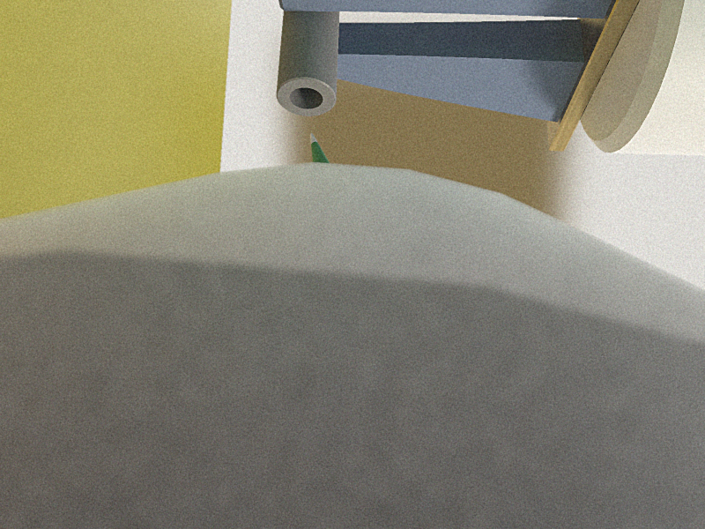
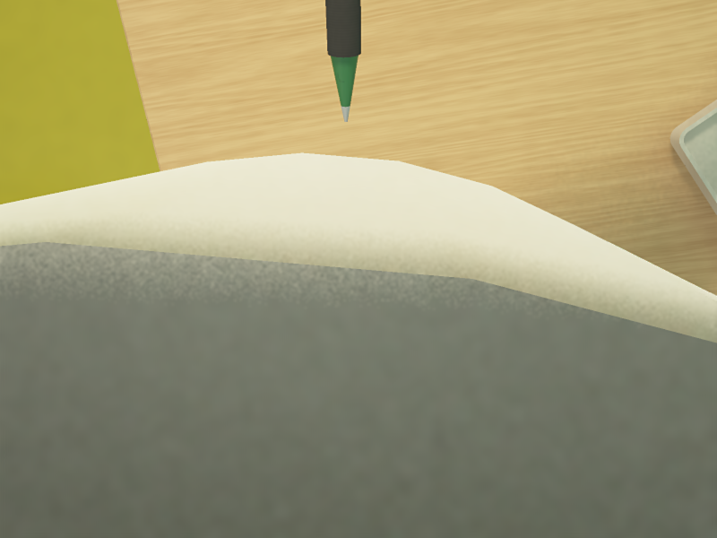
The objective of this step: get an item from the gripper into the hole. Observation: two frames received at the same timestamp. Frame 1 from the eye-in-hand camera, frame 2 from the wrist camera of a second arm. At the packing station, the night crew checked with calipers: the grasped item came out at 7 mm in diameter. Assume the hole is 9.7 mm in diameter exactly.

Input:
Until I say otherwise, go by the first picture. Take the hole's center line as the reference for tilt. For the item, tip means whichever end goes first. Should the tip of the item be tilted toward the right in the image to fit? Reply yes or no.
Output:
yes
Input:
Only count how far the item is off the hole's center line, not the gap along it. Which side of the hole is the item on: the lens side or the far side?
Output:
the far side
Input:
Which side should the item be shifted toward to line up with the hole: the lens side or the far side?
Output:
the lens side
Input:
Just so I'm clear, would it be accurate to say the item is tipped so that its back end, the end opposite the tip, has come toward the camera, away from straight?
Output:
Yes
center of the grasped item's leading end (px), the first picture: (311, 133)
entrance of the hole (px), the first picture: (306, 98)
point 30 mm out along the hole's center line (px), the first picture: (300, 188)
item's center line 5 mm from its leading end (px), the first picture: (315, 147)
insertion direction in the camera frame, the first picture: [0.02, -0.93, 0.37]
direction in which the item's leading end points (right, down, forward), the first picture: [-0.29, -0.88, 0.38]
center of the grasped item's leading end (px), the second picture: (346, 121)
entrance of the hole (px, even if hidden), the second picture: (354, 171)
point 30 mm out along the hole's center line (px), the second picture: (352, 30)
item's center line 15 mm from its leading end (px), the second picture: (344, 51)
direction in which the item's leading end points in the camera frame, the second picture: [0.01, 0.82, 0.57]
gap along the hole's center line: 11 mm
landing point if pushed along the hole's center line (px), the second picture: (346, 172)
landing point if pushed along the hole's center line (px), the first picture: (313, 102)
